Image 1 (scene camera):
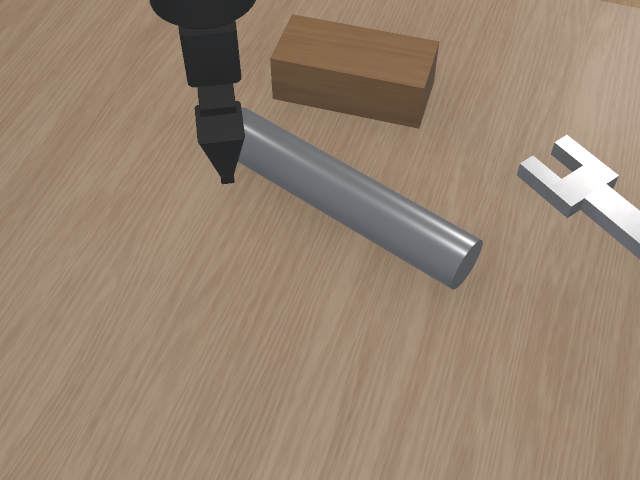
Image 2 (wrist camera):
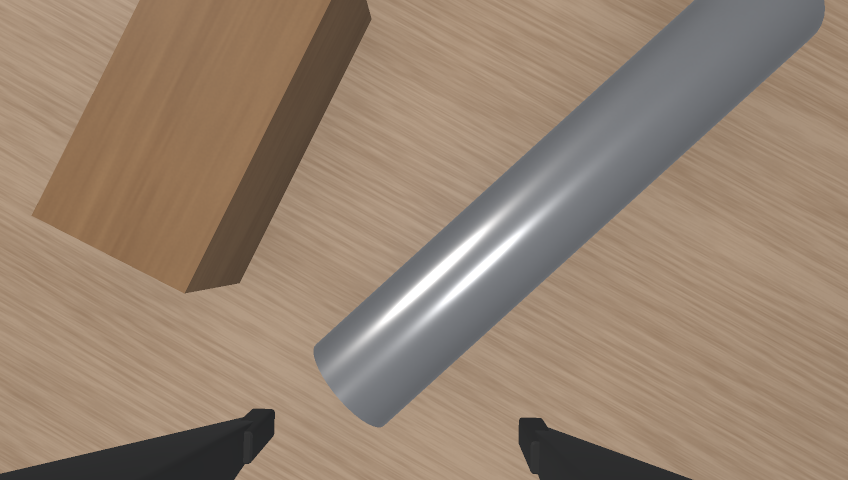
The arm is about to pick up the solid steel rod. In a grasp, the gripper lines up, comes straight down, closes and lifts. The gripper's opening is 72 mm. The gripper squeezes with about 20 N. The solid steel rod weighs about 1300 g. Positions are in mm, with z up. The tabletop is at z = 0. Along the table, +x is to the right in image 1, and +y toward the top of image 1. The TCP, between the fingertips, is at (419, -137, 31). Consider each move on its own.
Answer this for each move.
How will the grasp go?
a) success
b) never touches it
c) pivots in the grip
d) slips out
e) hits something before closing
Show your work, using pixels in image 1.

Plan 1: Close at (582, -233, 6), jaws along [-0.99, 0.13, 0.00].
Open fingertips: (425, 272) and (546, 285)
Their height above the table: 6 mm
Way in: a finger hits the solid steel rod at (428, 242).
Answer: e

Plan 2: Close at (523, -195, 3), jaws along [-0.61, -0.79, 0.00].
Open fingertips: (350, 268) and (416, 197)
Their height above the table: 3 mm
Way in: clear.
The fingers overlap it by 31 mm from their tips.
Width at the pads: 33 mm
Once gripped, the pads press on it head-on.
Weight: about 1300 g
Center of mass: (343, 193), 33 mm horizontally from the middle of where it's gripped
That's more twist than the pads can resist.
Answer: c
